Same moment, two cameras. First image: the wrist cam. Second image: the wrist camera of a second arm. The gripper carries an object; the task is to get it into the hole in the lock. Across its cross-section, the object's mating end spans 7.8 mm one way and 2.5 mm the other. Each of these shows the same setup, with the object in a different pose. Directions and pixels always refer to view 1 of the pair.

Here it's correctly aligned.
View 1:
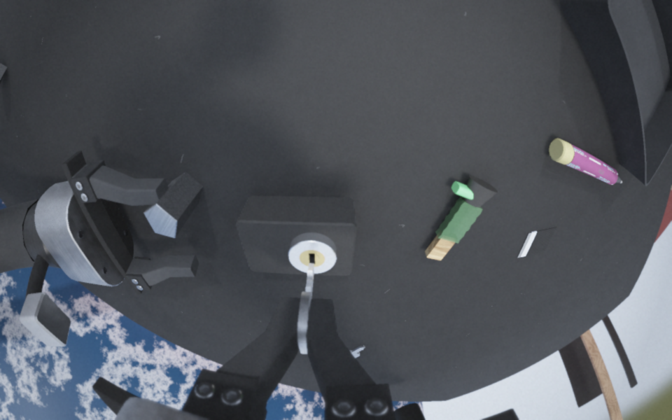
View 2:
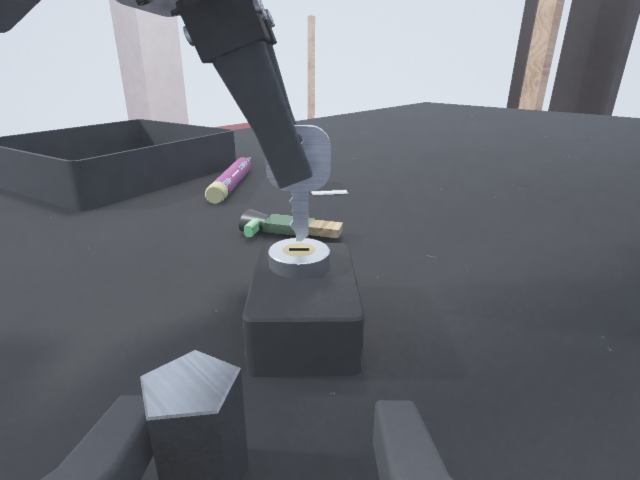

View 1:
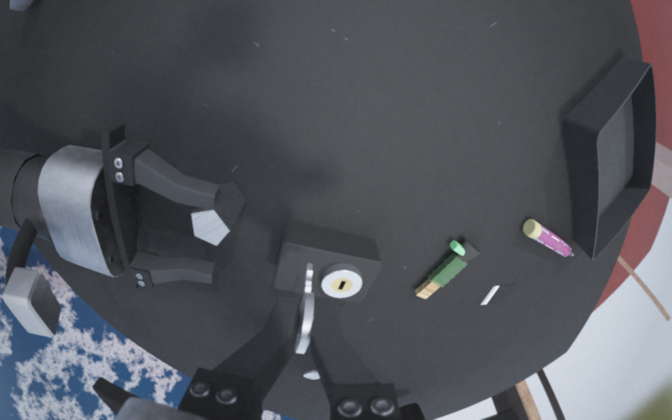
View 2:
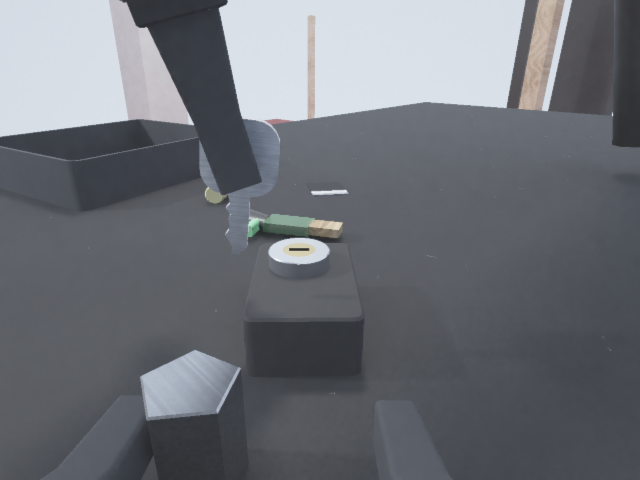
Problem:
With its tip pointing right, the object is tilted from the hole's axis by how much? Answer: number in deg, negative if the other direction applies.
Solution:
3

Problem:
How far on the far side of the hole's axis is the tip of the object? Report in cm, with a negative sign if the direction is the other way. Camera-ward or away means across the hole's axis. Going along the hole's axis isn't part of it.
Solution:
-2.85
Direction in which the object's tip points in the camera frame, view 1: [0.00, -0.59, 0.80]

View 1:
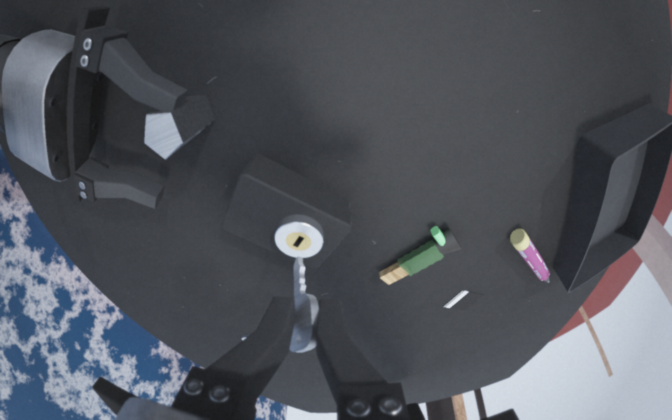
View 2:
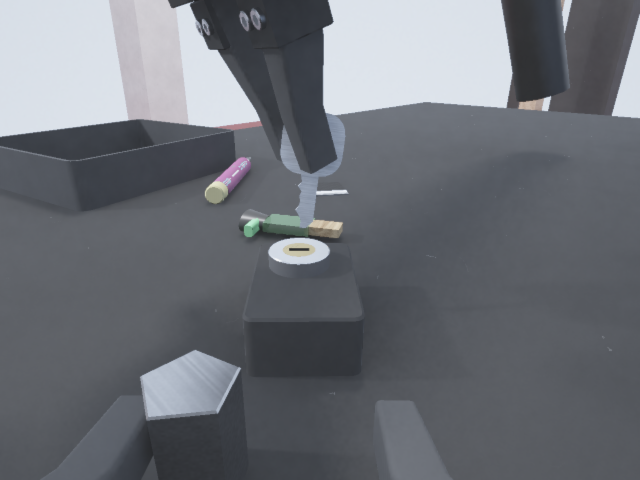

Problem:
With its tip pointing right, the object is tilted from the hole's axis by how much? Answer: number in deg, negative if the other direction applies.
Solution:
-8

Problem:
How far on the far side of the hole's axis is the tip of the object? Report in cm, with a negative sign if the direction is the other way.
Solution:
0.21
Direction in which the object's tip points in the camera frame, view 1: [-0.10, -0.75, 0.66]

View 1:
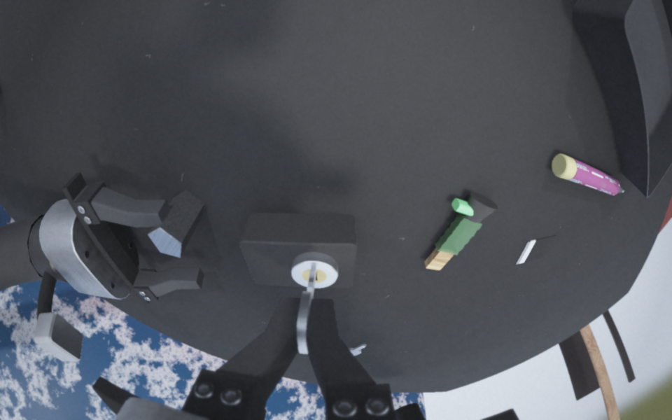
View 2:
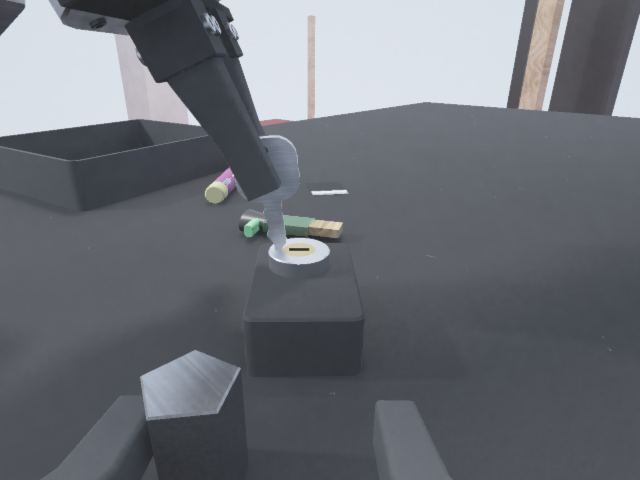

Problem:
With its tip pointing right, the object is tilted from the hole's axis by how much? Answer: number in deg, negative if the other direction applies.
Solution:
3

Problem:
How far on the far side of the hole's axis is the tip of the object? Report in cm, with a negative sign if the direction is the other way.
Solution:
-0.88
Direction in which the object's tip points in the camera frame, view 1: [0.04, -0.55, 0.83]

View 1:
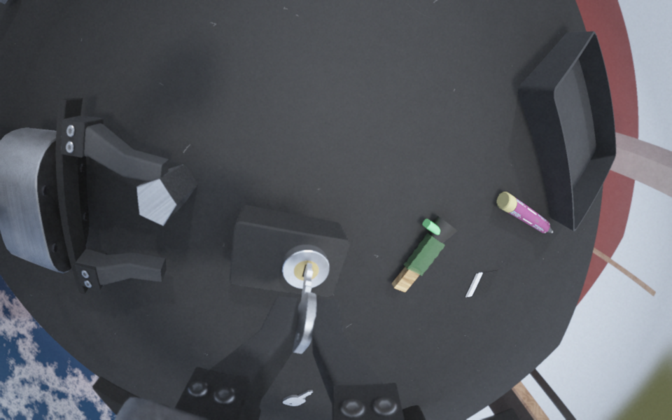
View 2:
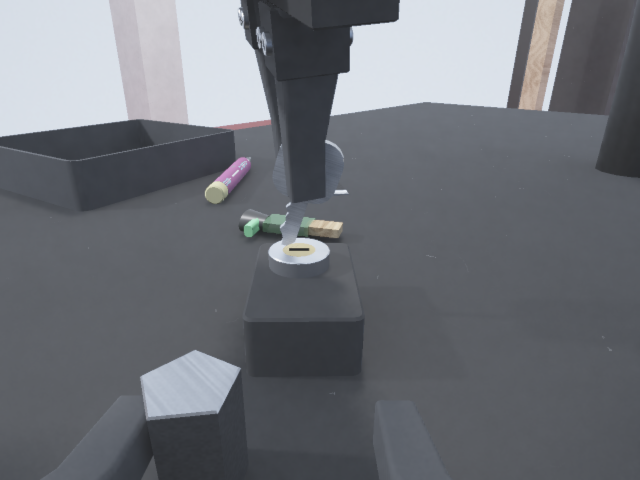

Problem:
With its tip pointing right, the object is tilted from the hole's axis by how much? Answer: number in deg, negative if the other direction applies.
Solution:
13

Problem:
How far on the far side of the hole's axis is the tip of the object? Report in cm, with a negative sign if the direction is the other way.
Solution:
-0.57
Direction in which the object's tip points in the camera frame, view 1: [0.00, -0.59, 0.80]

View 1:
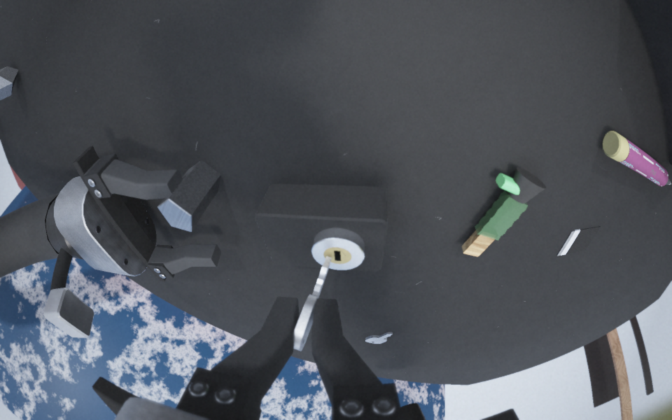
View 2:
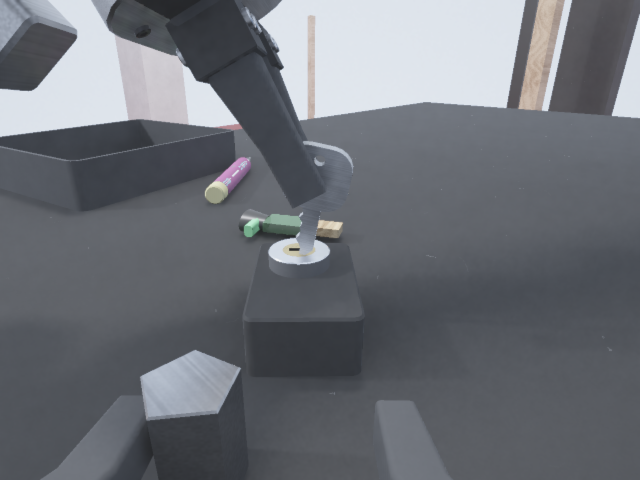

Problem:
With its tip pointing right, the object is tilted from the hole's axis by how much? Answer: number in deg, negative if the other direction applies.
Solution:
9

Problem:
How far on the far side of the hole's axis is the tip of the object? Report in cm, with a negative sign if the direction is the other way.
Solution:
0.20
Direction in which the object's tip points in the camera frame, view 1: [0.29, -0.77, 0.56]
